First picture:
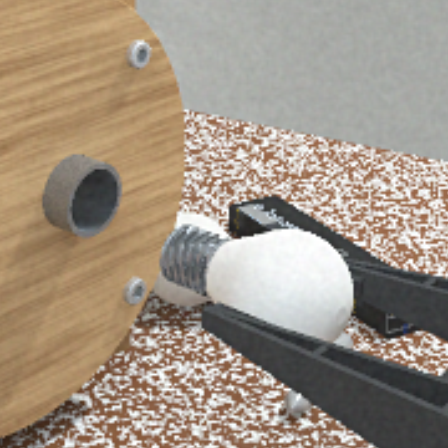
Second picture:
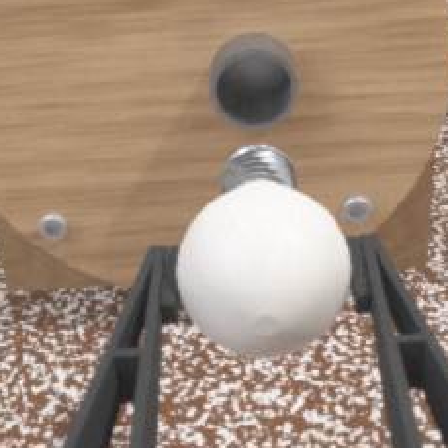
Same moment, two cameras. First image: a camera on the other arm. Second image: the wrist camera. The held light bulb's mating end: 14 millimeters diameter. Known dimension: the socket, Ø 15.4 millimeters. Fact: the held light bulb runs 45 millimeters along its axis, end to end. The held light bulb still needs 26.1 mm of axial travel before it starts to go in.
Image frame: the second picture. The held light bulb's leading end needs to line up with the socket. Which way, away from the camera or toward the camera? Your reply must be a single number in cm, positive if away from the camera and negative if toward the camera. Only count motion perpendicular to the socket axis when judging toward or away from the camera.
-0.47
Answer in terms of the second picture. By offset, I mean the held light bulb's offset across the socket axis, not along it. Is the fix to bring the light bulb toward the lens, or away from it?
Toward the lens, 4.7 mm.
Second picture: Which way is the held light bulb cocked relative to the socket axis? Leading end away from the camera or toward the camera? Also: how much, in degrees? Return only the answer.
0 degrees
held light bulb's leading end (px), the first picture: [178, 251]
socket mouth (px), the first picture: [95, 200]
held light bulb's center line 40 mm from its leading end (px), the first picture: [323, 308]
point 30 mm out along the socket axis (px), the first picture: [192, 237]
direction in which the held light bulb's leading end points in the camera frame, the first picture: [-0.79, -0.23, 0.57]
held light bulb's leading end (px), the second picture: [258, 175]
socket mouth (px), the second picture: [254, 91]
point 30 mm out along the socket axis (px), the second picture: [258, 163]
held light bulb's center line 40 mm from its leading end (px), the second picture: [265, 307]
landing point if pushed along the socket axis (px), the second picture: [255, 111]
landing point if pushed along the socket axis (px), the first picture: [94, 218]
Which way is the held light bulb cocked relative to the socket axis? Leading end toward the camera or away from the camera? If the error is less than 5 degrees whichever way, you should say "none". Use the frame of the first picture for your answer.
none
